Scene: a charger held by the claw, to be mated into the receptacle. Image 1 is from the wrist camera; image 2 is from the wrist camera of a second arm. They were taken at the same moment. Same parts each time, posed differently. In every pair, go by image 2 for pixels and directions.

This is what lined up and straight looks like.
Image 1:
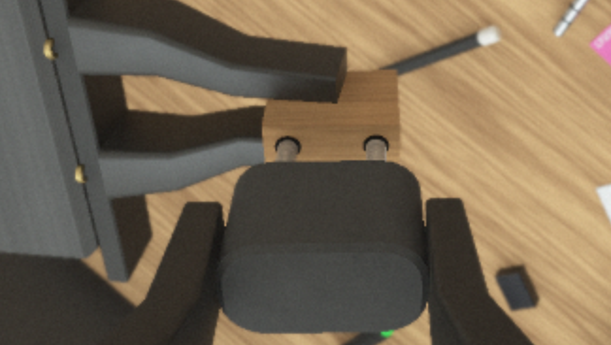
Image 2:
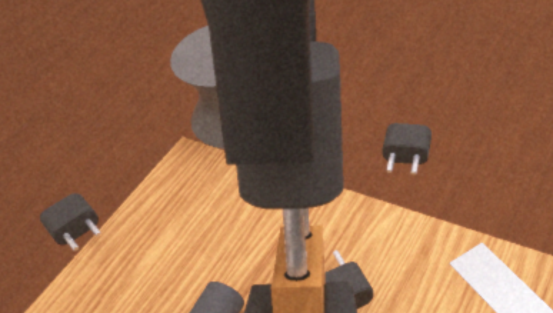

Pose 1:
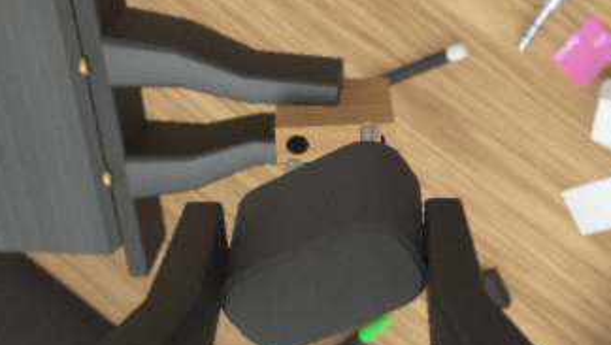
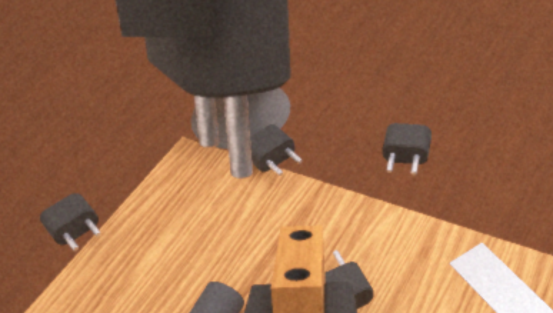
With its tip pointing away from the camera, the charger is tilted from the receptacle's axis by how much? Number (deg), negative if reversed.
3

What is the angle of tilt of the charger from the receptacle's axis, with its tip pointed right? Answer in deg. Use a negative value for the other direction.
-1

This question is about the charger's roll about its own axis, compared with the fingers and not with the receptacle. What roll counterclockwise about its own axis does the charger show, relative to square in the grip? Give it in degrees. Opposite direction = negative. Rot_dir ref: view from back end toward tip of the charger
29

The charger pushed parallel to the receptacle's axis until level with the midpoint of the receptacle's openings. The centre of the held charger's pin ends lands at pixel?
(236, 257)

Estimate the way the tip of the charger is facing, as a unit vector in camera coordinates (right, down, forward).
[0.00, 0.87, 0.48]

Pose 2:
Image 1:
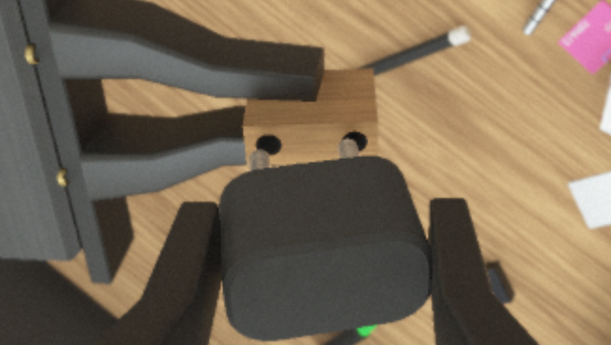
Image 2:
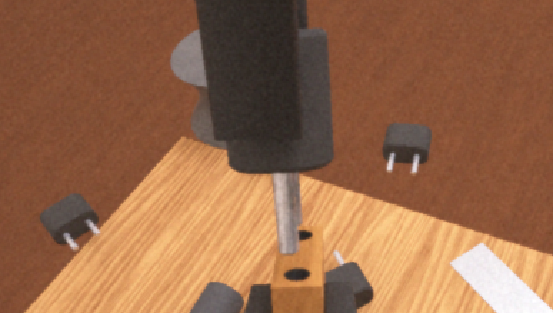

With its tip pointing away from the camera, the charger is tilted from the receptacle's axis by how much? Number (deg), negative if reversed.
-8

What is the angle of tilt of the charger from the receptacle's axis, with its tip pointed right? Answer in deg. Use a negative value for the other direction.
1

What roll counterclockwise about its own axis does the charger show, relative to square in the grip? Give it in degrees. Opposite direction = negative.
1

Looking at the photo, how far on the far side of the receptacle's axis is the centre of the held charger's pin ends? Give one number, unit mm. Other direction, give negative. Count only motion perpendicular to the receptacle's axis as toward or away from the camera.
-1.6

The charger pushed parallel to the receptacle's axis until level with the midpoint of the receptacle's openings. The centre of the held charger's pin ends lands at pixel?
(292, 257)

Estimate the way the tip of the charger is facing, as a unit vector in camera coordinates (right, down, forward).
[0.05, 0.95, 0.31]
